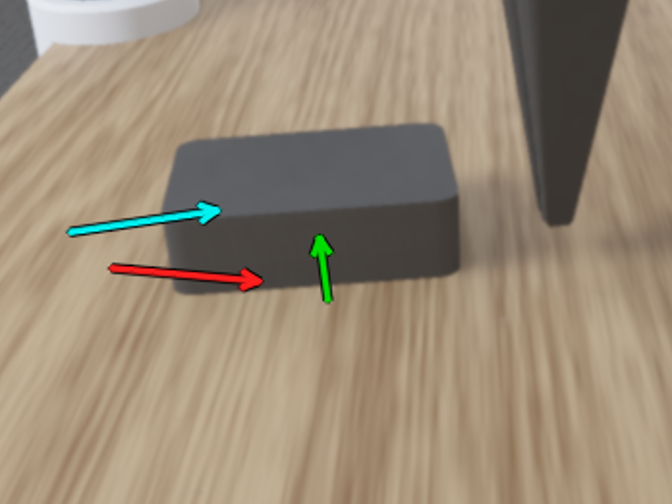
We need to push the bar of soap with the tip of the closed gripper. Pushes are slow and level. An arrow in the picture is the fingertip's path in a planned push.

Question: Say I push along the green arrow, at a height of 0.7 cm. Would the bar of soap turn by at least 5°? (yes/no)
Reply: no

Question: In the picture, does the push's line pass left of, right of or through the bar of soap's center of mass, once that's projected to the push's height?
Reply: Through it

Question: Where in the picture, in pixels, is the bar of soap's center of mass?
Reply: (312, 204)

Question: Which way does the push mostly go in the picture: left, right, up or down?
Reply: up

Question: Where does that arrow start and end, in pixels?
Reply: From (327, 299) to (319, 238)
